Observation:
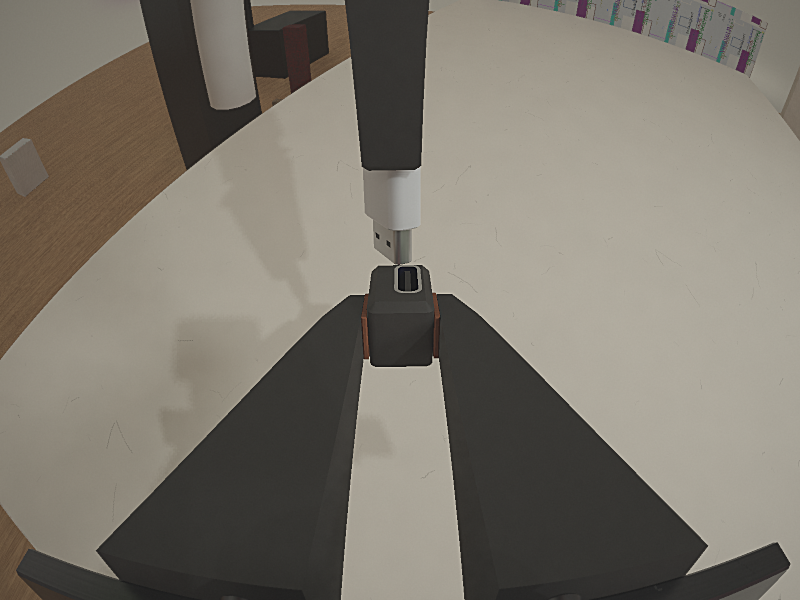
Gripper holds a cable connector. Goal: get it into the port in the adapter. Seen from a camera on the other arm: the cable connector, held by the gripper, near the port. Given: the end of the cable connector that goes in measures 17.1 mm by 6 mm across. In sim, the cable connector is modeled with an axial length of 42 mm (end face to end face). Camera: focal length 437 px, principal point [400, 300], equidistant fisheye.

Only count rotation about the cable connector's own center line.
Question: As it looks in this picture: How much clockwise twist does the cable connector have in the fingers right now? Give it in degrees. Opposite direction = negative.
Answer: -27
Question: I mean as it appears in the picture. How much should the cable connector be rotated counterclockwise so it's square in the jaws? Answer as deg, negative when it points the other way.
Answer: -27
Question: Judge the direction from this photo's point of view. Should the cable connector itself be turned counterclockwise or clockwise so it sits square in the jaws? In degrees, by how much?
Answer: Clockwise, 27°
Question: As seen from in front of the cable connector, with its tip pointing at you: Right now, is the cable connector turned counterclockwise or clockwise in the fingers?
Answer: Clockwise
